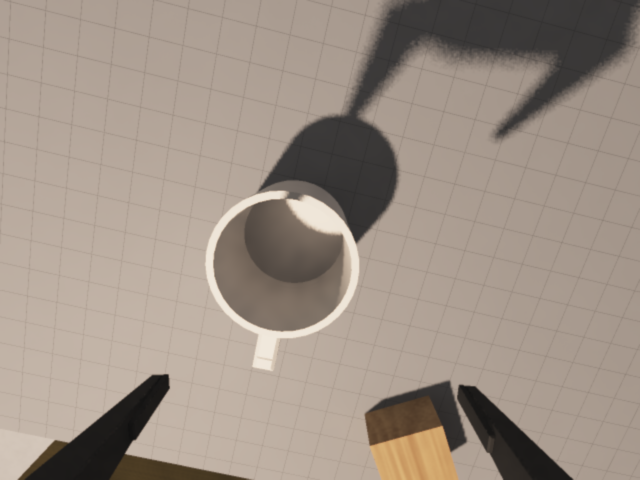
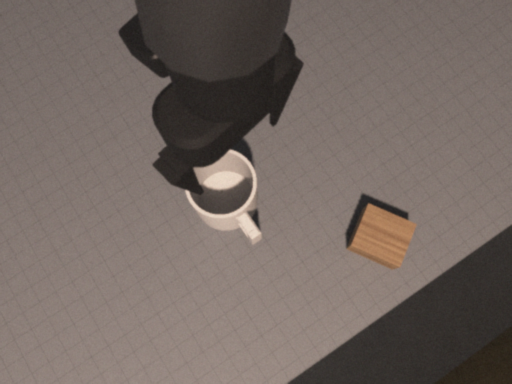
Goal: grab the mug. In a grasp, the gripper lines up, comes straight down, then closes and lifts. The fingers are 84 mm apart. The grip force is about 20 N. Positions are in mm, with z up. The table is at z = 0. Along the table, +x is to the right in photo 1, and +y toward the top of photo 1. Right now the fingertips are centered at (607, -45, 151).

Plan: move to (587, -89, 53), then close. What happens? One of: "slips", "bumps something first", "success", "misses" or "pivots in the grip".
success

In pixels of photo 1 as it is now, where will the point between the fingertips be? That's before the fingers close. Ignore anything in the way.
(283, 350)

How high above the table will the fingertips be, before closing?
53 mm

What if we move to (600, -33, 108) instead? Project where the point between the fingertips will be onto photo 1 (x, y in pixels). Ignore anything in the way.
(298, 293)

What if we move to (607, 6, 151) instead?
(313, 212)

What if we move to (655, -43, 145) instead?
(470, 369)

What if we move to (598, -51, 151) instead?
(283, 404)

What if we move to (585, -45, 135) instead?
(251, 357)

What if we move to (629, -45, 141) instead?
(385, 367)

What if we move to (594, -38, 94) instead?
(287, 292)
